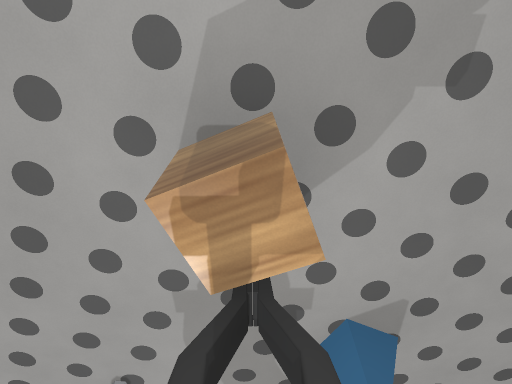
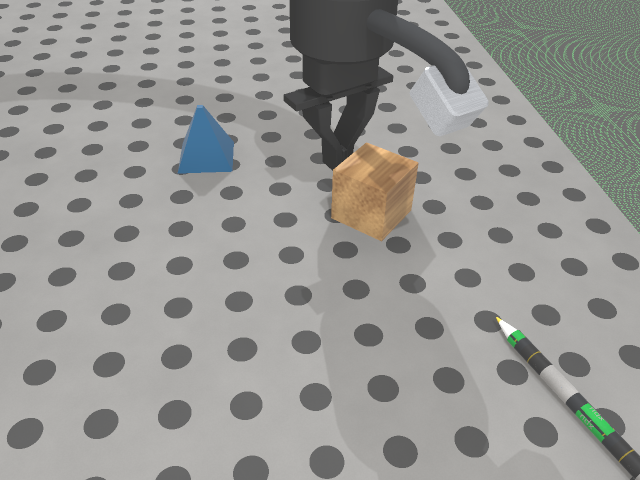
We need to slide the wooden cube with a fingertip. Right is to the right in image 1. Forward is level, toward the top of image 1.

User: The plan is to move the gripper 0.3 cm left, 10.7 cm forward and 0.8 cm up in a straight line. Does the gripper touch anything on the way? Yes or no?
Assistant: Yes
